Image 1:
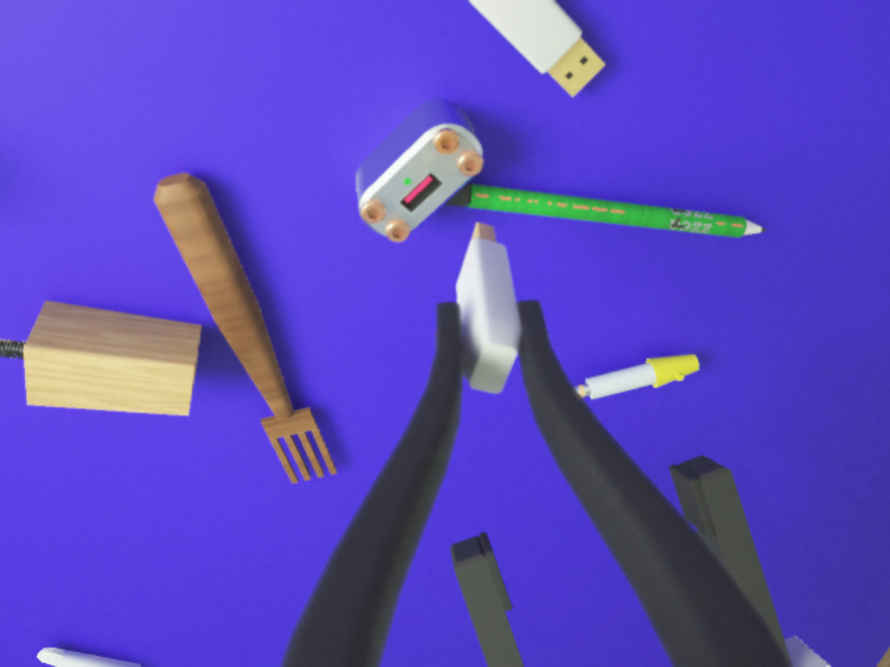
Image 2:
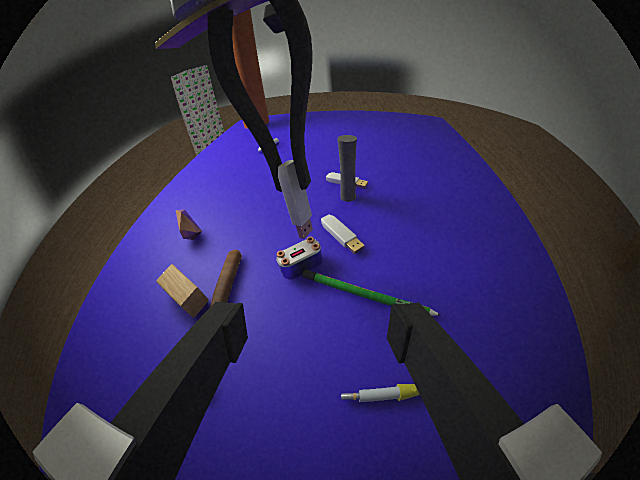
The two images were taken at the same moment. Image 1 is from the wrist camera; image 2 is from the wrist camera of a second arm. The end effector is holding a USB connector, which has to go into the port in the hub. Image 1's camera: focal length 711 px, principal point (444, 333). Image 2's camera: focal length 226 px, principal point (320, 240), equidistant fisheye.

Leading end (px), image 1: (478, 245)
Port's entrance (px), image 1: (420, 192)
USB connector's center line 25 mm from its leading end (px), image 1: (484, 293)
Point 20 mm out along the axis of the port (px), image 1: (430, 231)
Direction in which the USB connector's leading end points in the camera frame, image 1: [-0.01, -0.54, 0.84]
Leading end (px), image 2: (306, 233)
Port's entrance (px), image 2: (297, 253)
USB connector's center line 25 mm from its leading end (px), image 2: (297, 203)
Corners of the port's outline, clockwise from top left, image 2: (289, 254), (302, 248), (305, 251), (292, 258)
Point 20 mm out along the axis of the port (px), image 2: (293, 236)
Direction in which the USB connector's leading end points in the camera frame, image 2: [0.19, 0.78, 0.60]
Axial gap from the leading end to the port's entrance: 26 mm
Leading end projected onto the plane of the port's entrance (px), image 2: (310, 256)
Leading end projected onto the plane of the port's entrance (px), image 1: (461, 195)
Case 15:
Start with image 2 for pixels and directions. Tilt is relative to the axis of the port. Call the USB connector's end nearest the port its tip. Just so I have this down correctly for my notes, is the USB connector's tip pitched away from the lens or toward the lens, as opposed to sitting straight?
Toward
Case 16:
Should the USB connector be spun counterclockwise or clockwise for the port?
Clockwise
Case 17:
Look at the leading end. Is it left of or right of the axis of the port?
Right
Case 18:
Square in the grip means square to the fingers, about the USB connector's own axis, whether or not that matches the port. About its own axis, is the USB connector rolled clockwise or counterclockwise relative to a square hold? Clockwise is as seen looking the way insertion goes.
Clockwise
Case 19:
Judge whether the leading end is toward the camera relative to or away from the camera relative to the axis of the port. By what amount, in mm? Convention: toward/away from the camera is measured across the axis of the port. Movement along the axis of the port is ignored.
6 mm toward
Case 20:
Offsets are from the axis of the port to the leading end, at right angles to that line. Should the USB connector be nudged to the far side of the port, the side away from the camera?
Yes
